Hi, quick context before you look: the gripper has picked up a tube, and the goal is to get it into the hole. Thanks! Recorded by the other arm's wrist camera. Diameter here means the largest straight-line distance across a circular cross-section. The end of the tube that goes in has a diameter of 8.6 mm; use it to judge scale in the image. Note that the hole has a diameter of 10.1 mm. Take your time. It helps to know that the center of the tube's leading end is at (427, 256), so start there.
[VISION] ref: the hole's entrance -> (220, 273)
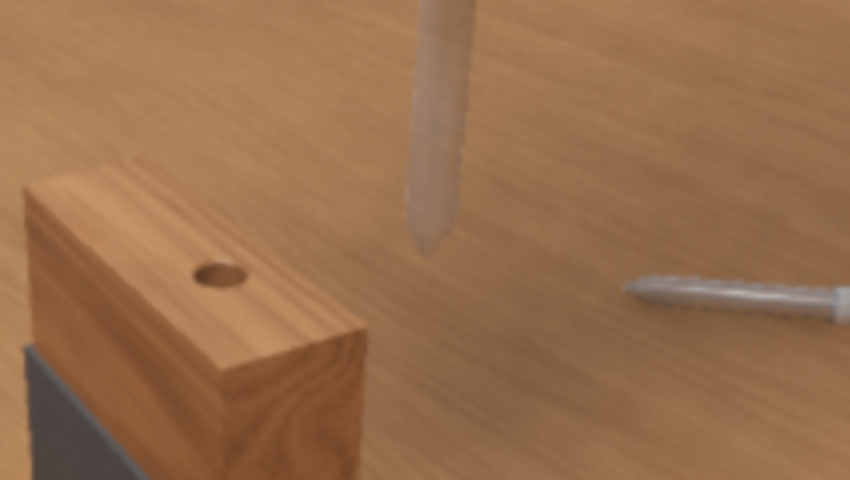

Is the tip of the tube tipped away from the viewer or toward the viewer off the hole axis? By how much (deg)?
0.0 deg

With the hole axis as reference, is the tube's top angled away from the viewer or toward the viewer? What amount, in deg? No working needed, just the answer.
0.0 deg
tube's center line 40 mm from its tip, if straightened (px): (444, 41)

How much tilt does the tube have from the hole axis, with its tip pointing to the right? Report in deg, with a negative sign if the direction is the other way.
0.0
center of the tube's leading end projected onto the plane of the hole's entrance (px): (424, 291)
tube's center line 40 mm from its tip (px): (444, 41)
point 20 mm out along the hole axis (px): (221, 176)

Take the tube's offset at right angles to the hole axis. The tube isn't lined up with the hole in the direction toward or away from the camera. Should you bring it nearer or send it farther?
Farther
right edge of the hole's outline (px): (247, 274)
